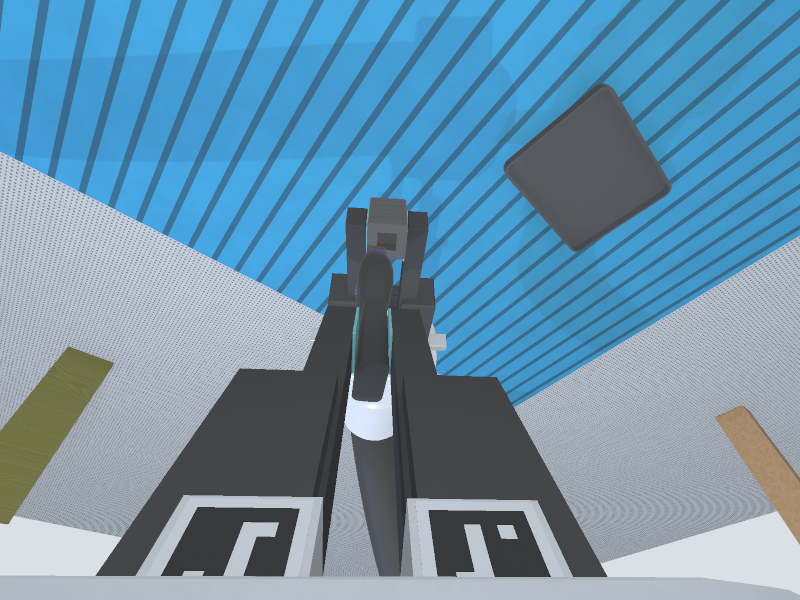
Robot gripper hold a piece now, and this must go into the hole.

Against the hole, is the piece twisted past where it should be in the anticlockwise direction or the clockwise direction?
clockwise
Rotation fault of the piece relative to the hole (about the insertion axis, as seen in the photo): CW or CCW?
CW
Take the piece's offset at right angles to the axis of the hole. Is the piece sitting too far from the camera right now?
No
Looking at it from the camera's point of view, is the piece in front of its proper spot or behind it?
front
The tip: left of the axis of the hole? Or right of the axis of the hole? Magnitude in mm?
Left, 4.7 mm
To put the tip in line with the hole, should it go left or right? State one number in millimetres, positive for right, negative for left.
4.7
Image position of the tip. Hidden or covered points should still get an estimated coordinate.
(375, 252)
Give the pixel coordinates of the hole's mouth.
(386, 241)
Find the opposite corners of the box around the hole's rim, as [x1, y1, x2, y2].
[376, 232, 397, 250]
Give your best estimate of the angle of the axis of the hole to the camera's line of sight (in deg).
30 degrees
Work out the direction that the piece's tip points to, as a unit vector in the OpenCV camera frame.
[-0.02, -0.62, 0.78]
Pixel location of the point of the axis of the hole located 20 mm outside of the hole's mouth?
(386, 266)
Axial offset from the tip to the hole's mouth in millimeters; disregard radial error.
11.7 mm
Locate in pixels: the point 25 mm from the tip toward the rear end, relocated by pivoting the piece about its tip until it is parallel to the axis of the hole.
(373, 287)
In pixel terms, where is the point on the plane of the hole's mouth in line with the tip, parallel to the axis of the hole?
(376, 238)
